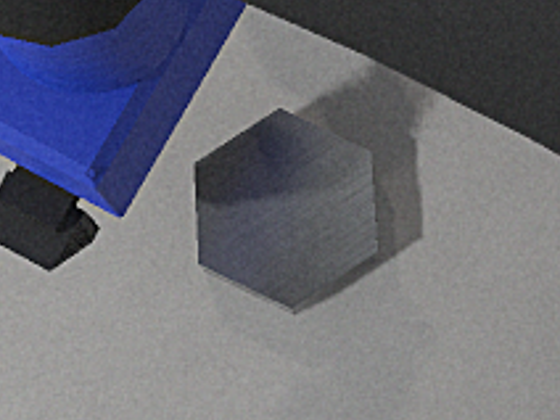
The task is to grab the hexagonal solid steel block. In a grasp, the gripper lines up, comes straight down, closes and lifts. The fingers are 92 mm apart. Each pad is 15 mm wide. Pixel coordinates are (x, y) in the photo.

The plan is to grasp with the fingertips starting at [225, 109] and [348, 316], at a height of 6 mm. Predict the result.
It's held firmly, and lifts cleanly.
